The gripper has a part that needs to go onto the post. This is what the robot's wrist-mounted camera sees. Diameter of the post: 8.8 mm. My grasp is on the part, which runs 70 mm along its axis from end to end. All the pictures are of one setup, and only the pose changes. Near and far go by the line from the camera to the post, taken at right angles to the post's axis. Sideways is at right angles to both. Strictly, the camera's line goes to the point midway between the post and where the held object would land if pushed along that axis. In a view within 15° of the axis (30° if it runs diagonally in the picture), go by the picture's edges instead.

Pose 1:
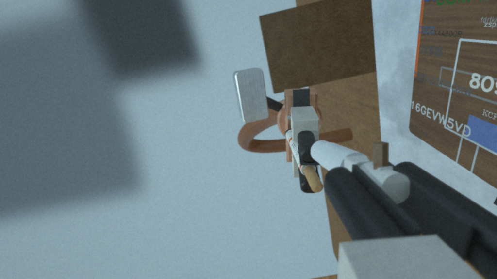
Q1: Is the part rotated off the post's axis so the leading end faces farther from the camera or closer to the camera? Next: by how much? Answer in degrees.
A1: 7 degrees farther
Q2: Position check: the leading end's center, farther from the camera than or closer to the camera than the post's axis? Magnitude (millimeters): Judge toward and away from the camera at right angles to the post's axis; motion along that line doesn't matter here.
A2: 26.0 mm closer
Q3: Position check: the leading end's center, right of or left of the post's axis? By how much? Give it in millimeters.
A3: 14.8 mm right

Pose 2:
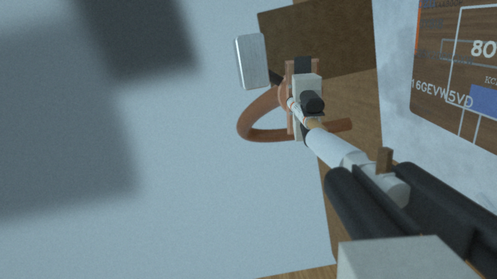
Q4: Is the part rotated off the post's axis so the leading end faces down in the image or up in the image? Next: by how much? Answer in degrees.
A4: 1 degree down
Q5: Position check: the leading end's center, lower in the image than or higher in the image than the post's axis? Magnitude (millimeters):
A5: 0.1 mm higher
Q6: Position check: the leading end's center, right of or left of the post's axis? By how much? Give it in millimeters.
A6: 7.6 mm left

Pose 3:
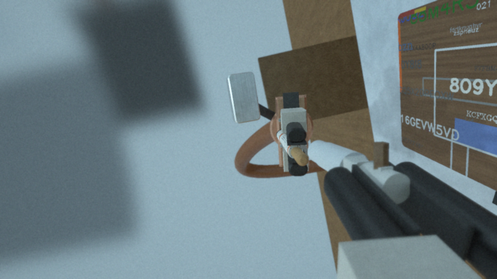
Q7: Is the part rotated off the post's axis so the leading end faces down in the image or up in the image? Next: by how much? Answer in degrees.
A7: 1 degree down
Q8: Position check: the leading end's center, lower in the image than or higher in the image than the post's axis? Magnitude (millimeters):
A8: 9.7 mm higher
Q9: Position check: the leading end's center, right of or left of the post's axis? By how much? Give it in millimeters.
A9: 6.9 mm right

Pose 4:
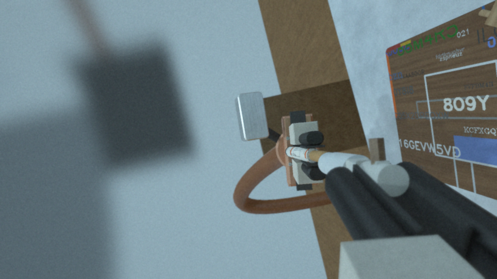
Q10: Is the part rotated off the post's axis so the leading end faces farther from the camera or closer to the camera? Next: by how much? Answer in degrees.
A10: 2 degrees farther
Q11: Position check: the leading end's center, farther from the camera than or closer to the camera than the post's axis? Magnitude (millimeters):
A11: 1.4 mm closer
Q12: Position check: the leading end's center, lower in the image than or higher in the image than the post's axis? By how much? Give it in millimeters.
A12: 3.5 mm lower

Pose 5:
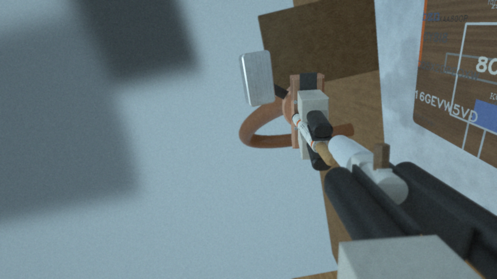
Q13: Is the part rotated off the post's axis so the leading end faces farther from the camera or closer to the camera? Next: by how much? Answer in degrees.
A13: 10 degrees farther
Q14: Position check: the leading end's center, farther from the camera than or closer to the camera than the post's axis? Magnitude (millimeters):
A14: 8.3 mm closer
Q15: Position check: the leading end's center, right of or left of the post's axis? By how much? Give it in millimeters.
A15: 10.4 mm right
